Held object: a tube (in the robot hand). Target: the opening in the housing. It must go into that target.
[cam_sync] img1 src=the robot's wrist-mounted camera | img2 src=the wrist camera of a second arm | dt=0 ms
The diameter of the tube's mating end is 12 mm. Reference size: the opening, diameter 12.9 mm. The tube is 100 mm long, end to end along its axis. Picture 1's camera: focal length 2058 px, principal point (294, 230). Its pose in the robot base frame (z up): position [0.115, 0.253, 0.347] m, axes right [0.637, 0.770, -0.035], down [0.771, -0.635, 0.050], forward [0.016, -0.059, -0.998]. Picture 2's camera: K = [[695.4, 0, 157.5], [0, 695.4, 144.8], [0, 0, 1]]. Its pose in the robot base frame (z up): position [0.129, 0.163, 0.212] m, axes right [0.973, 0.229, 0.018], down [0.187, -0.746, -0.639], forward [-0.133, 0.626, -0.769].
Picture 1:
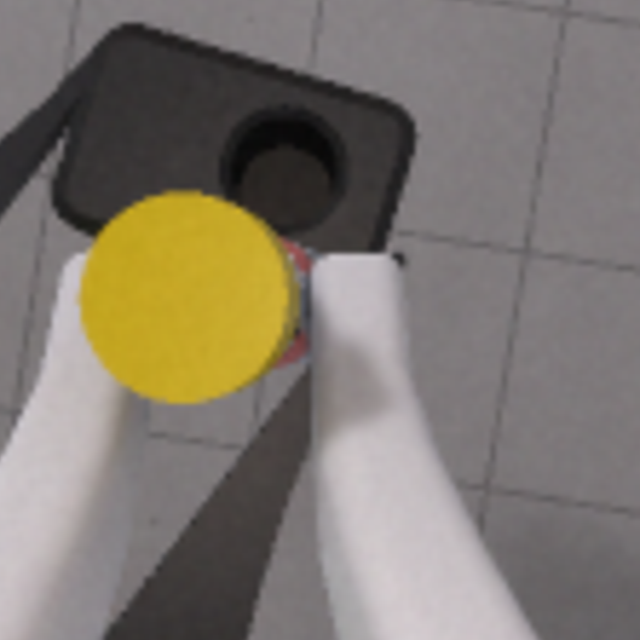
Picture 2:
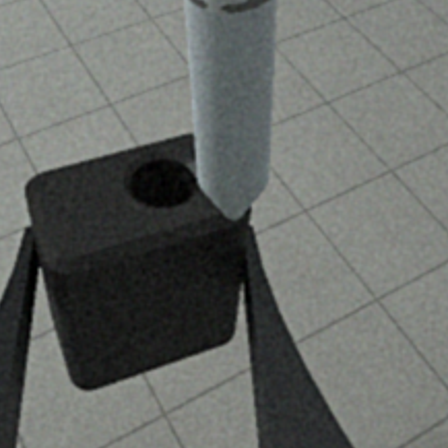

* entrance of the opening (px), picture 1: (284, 170)
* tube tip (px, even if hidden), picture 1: (315, 306)
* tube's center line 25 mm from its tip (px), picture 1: (293, 305)
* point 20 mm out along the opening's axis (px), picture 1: (283, 156)
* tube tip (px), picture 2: (233, 213)
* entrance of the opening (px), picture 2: (163, 178)
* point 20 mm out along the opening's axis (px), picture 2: (162, 99)
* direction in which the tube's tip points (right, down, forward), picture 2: [0.09, 0.66, 0.74]
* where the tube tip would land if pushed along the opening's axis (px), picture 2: (233, 220)
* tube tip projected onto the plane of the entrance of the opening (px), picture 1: (315, 306)

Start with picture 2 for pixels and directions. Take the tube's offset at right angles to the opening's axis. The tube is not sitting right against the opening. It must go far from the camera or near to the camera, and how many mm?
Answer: Far from the camera, by 9.7 mm.

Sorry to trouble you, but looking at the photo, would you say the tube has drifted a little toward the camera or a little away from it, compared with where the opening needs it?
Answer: toward

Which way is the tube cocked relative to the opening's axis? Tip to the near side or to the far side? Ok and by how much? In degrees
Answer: 4° to the far side

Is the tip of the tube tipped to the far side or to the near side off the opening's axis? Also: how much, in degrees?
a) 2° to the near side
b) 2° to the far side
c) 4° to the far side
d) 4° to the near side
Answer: c

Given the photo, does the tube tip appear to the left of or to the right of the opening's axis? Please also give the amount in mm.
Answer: 13.4 mm right
